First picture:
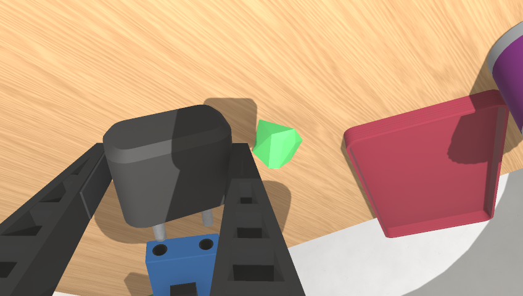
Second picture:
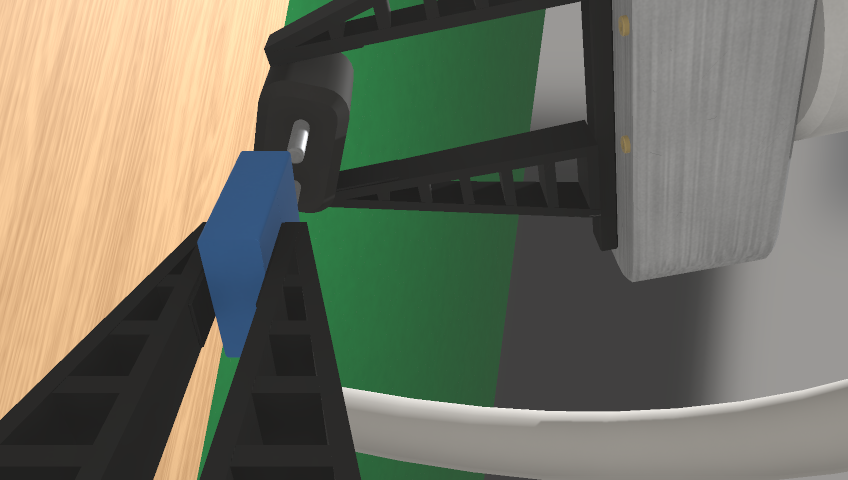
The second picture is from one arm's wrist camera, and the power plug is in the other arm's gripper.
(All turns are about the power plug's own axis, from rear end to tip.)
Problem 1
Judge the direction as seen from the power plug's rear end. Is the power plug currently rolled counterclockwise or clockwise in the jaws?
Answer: counterclockwise
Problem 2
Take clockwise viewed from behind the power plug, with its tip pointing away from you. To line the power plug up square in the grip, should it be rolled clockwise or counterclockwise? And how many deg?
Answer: clockwise, 25 degrees
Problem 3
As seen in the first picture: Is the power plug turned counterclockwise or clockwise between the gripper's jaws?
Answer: counterclockwise
